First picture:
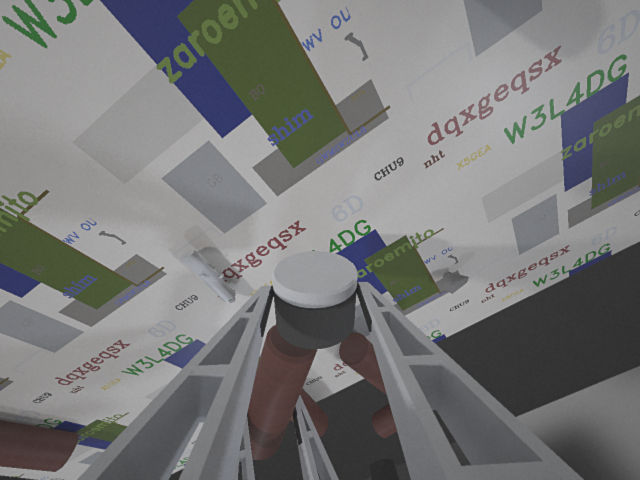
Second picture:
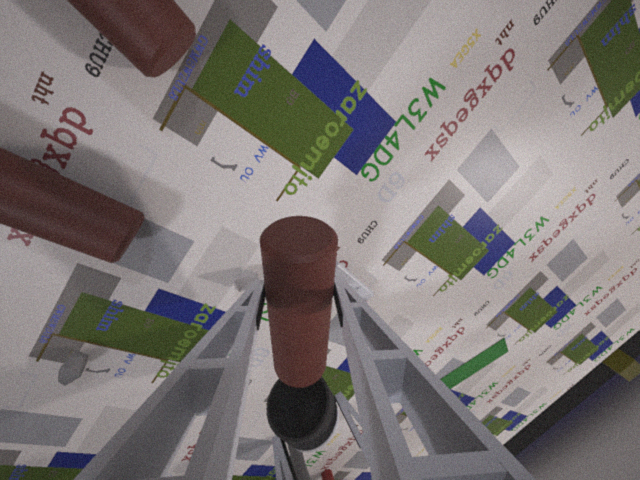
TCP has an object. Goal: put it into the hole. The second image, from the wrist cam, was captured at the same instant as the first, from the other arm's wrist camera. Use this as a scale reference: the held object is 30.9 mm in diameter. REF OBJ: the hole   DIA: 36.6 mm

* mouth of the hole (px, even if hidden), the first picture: [315, 319]
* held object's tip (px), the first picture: [293, 338]
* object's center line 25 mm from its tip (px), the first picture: [282, 368]
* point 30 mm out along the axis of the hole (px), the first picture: [315, 361]
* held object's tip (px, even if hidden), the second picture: [300, 362]
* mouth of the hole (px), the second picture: [297, 401]
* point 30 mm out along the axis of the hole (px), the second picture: [281, 383]
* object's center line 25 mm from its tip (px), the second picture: [300, 336]
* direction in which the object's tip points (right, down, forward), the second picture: [-0.04, 0.81, 0.58]
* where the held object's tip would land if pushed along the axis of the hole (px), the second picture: [309, 376]
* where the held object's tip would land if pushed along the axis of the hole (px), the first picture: [291, 308]
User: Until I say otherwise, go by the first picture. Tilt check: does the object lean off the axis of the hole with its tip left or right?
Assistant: right
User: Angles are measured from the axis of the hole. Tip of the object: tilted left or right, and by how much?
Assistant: Right by 17°
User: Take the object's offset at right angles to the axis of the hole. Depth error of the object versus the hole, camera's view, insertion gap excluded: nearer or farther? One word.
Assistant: farther
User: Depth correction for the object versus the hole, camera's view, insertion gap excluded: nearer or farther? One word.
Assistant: nearer
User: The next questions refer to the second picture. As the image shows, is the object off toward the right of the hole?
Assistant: Yes
